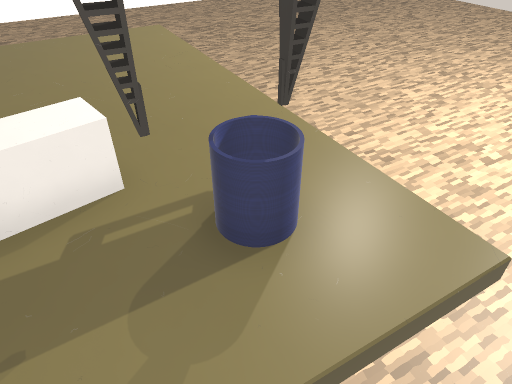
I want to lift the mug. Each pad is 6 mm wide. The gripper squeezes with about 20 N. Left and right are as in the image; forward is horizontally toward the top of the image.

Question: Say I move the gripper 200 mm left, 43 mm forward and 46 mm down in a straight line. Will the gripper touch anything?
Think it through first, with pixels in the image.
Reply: Path of the gripper's tip: (218, 118) to (14, 142)
Height above the table: 97 mm to 51 mm
After 100 mm, a finger hits the plastic block at (29, 141).
Answer: Yes.
